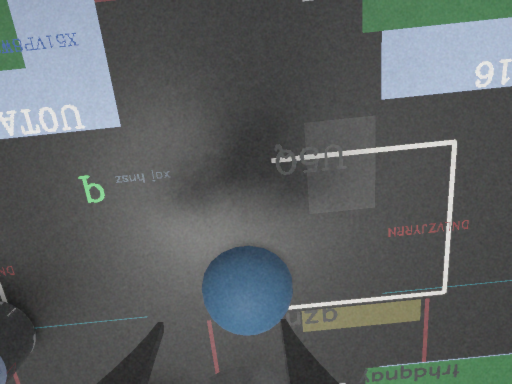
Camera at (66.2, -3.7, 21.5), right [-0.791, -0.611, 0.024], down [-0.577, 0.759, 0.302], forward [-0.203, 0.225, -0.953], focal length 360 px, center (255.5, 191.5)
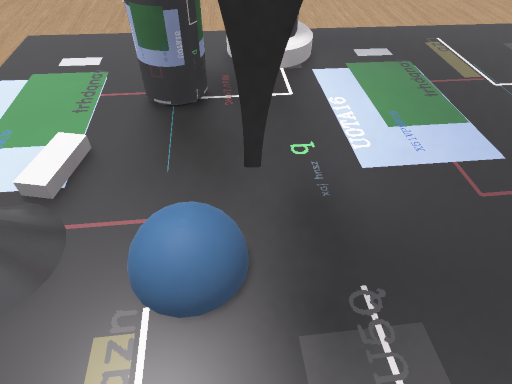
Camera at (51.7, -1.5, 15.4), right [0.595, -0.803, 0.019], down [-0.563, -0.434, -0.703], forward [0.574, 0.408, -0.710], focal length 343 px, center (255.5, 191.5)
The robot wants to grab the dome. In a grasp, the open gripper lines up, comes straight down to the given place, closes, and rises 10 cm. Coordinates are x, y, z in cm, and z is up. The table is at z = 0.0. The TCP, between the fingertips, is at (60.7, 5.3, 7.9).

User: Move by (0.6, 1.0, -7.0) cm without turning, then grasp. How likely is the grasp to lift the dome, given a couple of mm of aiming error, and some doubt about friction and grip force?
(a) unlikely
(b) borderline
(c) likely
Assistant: a
